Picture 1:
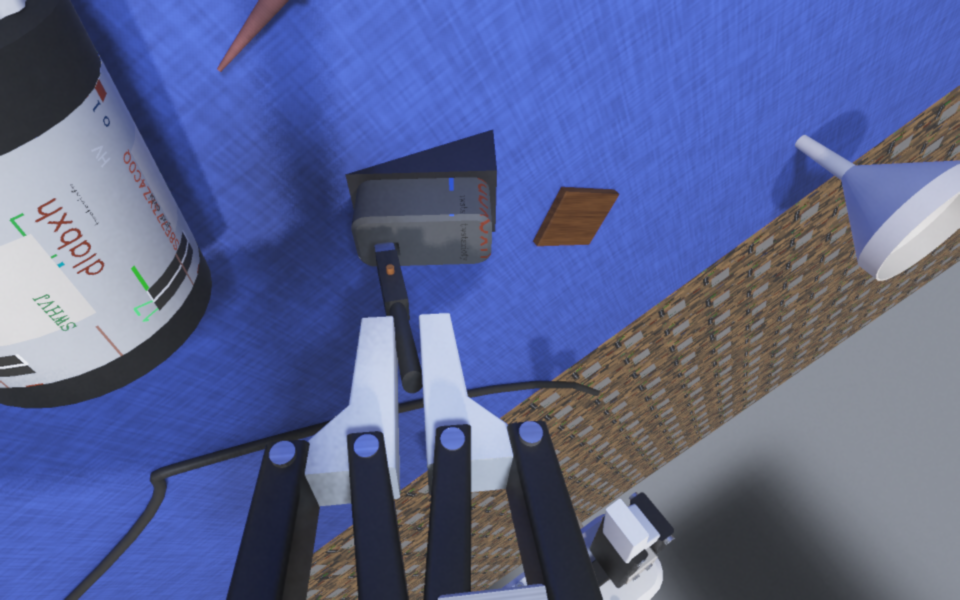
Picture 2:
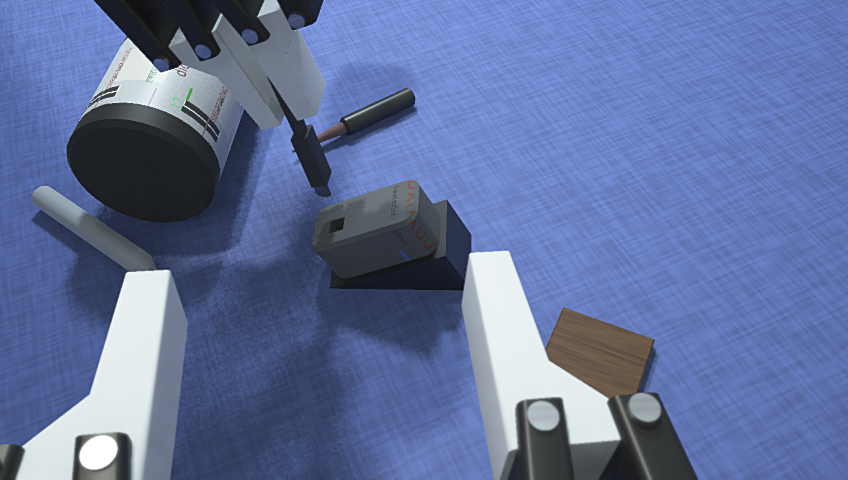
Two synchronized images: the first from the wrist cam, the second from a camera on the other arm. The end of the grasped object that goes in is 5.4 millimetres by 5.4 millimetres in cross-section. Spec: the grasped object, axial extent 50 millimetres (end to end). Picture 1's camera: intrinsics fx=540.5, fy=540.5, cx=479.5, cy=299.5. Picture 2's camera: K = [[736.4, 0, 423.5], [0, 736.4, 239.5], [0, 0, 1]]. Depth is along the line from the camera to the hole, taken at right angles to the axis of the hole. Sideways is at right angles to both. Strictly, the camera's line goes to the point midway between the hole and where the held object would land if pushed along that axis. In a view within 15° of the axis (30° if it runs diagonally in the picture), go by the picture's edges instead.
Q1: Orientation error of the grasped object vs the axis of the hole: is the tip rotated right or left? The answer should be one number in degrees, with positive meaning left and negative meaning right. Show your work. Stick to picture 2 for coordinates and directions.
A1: Tip at (327, 193)
30 mm back along its center line: (298, 124)
If it were straight, that would be at (278, 136)
The difference has a component of 22.3 px right
At about 3.07 px/mm, that's 22.3 / 3.07 = 7.3 mm
Its back end leans asin(7.3 / 30) = 14° that way, so its tip points left
Final answer: 14

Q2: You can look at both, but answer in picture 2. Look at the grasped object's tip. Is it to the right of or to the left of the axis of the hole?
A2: right

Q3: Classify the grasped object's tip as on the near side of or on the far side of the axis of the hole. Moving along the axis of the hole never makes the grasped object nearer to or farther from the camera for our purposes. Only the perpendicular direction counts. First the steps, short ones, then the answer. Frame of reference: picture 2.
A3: Picture 2: tip at (327, 193), hole at (336, 225)
Picture 1: tip at (383, 247), hole at (390, 249)
Let g be the gap along the axis, d the offset away from picture 2's camera, and s the offset to the right in picture 2
s ≈ 4.9 mm
In picture 2 it looks 10.4 mm out along the axis: 0.8 g + 0.6 d - 0.01 s = 10.4
In picture 1 it looks -0.5 mm out along the axis: 0.72 g - 0.48 d - 0.5 s = -0.5
Solving: g = 7.6 mm, d = 7.3 mm
Final answer: far side

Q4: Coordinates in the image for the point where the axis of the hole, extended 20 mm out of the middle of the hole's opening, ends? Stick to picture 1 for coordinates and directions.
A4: (385, 299)

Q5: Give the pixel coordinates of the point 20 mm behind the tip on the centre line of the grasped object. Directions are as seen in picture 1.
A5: (393, 293)

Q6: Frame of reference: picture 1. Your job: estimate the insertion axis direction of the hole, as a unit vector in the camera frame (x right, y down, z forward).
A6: [-0.04, -0.78, 0.63]

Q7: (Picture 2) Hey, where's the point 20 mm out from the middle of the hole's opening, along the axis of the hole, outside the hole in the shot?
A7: (305, 189)

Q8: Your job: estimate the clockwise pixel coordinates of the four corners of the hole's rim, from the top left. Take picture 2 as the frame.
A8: (330, 221), (344, 216), (343, 229), (328, 233)

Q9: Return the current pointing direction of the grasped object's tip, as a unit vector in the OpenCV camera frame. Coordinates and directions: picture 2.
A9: [0.24, 0.71, 0.66]

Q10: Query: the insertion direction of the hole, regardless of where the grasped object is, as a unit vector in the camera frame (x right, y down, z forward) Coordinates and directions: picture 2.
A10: [0.45, 0.58, 0.67]

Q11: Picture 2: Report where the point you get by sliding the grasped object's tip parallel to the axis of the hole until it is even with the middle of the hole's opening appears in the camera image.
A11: (339, 207)

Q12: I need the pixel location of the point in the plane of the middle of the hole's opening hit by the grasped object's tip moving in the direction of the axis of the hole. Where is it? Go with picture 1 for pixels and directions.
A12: (385, 228)

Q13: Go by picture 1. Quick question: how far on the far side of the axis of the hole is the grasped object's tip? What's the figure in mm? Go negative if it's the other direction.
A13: -8.5

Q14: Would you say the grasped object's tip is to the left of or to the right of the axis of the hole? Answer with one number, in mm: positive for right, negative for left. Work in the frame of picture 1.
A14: -1.9

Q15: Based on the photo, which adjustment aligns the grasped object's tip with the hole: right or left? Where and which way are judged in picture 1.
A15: right
